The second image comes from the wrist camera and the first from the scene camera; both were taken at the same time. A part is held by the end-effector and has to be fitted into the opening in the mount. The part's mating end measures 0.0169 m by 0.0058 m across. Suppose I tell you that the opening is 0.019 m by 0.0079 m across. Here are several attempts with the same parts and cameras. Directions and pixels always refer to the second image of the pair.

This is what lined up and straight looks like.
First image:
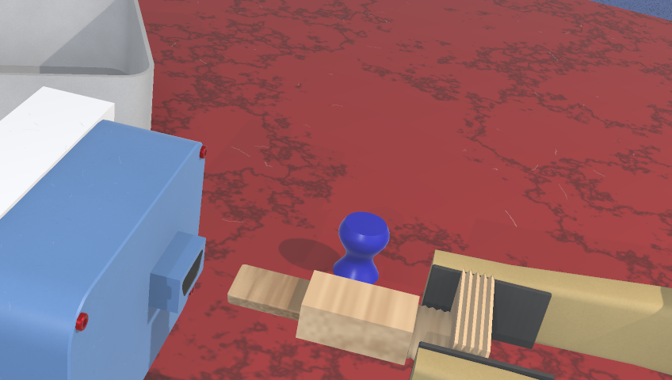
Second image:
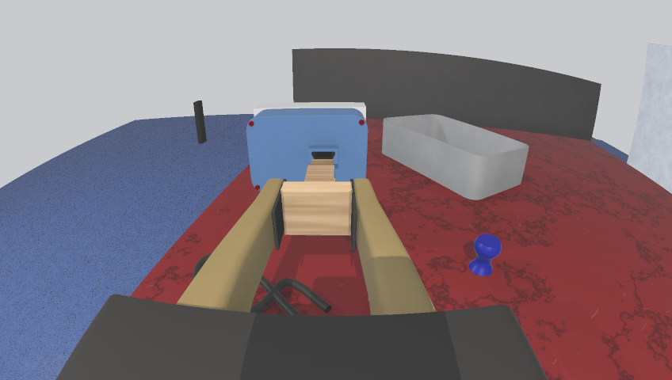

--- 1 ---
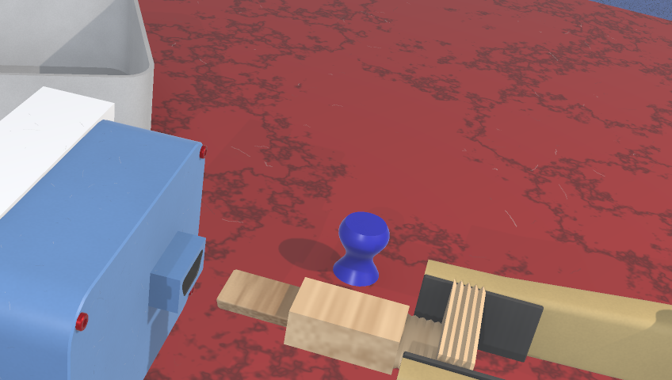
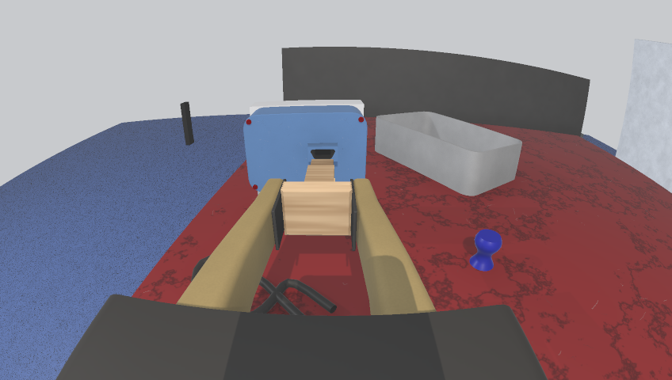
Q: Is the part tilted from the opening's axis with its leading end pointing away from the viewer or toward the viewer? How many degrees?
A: 0°
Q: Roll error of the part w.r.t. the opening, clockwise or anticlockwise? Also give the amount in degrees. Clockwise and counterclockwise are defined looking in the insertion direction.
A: 0°
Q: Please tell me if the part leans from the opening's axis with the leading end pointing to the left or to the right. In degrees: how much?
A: 3° right
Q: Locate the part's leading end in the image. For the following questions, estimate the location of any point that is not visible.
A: (322, 162)
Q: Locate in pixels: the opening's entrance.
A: (322, 154)
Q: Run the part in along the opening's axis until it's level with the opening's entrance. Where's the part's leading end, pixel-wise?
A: (322, 157)

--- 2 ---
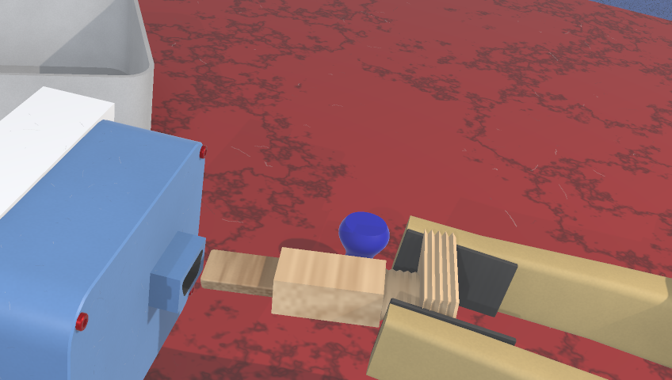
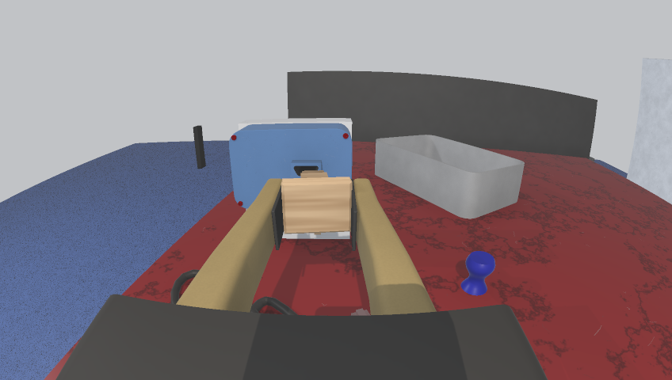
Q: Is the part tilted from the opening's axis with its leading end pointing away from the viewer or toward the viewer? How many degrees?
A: 5° away
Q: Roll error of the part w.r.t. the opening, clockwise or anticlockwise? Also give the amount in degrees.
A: 0°
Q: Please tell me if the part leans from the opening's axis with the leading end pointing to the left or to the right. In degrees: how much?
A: 4° left
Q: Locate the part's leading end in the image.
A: (313, 174)
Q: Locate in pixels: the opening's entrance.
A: (306, 171)
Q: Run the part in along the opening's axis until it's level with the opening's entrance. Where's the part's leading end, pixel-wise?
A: (313, 172)

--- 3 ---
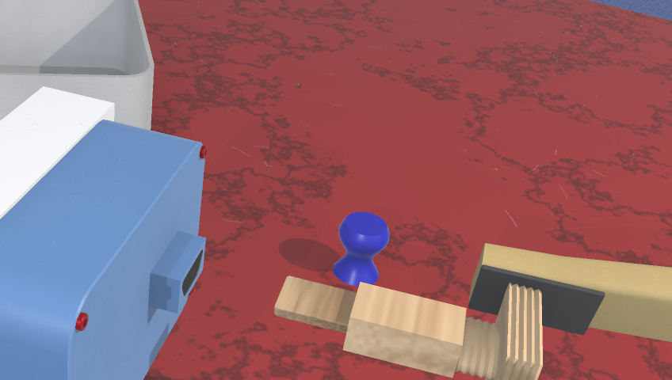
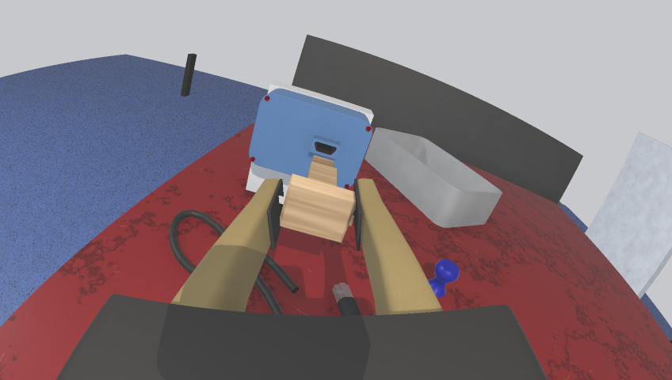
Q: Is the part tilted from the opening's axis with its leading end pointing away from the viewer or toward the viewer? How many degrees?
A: 0°
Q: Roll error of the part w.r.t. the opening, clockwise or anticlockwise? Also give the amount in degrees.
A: 0°
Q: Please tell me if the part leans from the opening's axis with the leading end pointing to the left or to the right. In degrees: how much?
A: 0°
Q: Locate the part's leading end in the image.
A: (323, 161)
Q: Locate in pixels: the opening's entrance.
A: (324, 148)
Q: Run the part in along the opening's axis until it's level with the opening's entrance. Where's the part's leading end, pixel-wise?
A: (324, 148)
